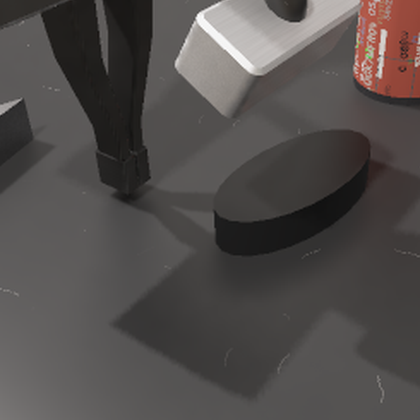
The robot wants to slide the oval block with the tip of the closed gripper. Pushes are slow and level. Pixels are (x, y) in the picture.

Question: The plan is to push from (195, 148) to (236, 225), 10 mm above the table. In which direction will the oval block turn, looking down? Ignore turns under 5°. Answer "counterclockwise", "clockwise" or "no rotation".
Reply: counterclockwise
